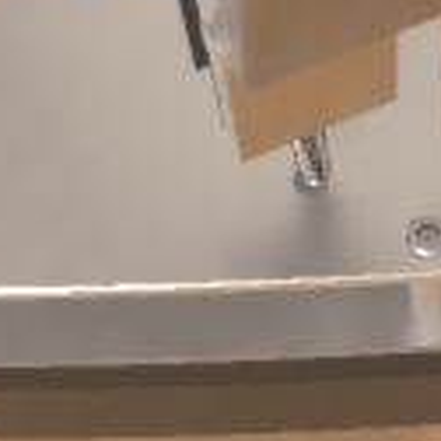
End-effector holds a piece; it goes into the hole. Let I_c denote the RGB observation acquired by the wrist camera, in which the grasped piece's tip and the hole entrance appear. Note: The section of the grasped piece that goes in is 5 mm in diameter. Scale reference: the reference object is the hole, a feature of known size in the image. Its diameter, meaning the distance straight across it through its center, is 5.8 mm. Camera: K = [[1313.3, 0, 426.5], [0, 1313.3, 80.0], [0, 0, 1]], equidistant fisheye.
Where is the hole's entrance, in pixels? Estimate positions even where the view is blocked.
(311, 177)

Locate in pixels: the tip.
(315, 171)

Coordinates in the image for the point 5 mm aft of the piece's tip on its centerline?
(311, 152)

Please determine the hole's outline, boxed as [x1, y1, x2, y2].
[291, 161, 330, 194]

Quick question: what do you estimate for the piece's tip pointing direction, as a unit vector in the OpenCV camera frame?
[0.04, 0.59, 0.81]

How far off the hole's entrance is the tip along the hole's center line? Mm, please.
4 mm

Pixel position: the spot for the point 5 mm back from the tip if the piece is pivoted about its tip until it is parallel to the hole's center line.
(313, 152)

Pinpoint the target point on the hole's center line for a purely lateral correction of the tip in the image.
(309, 164)

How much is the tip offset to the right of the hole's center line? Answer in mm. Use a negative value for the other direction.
1
